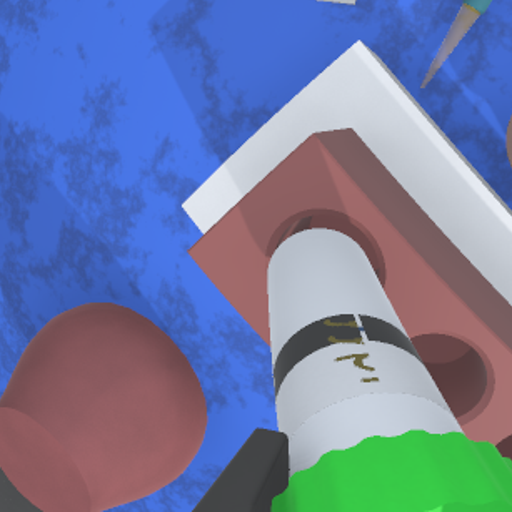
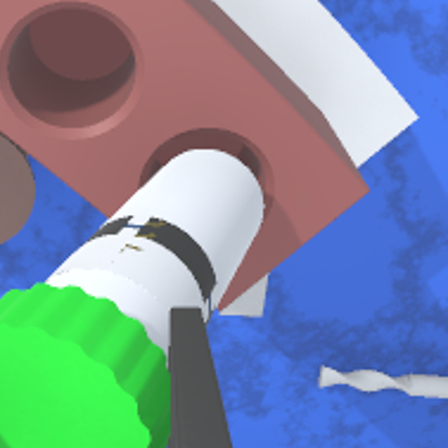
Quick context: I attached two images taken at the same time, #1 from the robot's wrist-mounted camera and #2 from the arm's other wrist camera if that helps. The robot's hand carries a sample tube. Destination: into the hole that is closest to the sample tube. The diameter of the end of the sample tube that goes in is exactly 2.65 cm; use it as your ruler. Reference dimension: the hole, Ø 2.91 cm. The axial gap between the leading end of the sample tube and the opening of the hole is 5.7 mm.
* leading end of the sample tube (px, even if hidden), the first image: (319, 275)
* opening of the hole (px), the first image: (323, 269)
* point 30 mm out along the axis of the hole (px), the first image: (293, 308)
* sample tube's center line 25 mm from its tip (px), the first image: (331, 323)
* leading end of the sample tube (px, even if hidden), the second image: (209, 201)
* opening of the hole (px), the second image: (207, 191)
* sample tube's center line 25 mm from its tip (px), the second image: (179, 241)
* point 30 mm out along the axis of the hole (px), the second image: (218, 253)
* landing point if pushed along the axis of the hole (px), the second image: (207, 191)
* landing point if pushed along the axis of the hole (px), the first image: (323, 269)

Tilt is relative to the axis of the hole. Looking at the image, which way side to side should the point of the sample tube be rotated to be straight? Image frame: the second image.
Left

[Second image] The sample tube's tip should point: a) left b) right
a

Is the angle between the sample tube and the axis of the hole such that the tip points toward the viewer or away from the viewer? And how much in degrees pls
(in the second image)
away, 10°
